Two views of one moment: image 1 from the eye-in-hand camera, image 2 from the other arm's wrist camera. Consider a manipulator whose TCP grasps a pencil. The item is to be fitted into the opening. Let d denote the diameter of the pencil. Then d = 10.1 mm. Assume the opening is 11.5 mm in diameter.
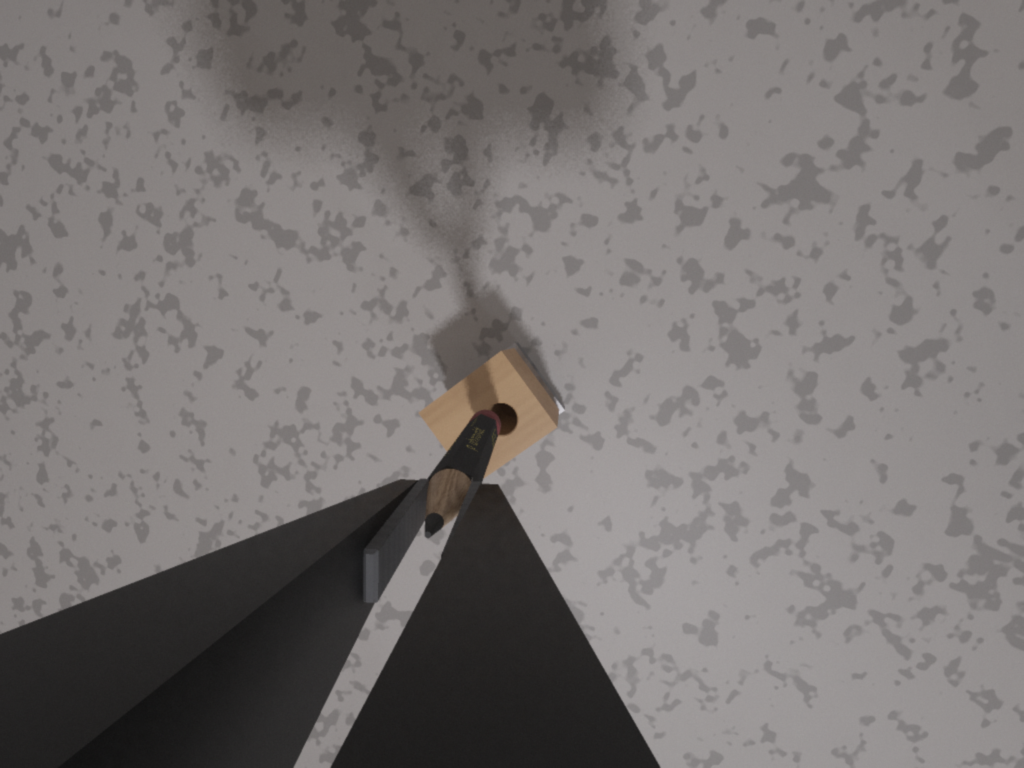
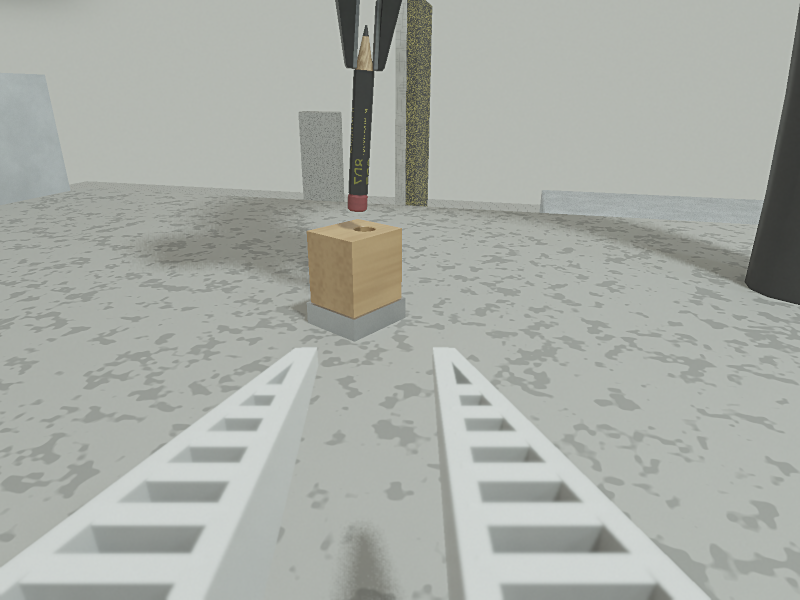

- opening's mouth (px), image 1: [501, 419]
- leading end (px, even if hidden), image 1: [485, 424]
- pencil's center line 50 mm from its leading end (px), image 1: [463, 467]
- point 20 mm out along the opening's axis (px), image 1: [491, 430]
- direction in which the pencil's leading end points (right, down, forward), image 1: [0.05, -0.11, 0.99]
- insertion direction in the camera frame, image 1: [0.12, -0.11, 0.99]
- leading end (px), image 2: [357, 210]
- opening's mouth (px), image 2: [364, 228]
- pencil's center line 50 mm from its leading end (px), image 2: [362, 107]
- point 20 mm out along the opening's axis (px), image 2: [363, 190]
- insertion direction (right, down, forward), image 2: [-0.01, 0.93, 0.36]
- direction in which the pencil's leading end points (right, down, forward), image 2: [-0.08, 0.94, 0.34]
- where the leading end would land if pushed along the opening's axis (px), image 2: [357, 229]
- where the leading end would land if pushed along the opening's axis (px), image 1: [490, 419]
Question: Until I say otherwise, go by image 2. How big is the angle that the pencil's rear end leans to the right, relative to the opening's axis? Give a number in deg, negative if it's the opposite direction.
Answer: +4
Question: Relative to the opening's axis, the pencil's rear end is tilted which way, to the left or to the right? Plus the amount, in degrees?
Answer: right, 4 deg
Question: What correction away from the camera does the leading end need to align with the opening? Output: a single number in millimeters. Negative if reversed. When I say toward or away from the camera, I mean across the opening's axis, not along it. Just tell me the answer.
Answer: +1
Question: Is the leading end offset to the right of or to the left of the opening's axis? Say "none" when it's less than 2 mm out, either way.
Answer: left
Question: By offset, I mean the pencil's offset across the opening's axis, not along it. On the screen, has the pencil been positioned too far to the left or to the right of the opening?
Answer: It has been positioned too far to the left.
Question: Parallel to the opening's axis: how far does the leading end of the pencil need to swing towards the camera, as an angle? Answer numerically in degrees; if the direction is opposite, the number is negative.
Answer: -1
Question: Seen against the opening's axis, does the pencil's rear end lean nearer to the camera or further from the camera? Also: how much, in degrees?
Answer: further, 1 deg
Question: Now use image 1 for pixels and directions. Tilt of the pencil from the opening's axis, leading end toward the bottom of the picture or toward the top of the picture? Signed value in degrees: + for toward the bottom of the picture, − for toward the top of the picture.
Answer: 0
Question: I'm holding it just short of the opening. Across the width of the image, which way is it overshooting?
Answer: To the left.
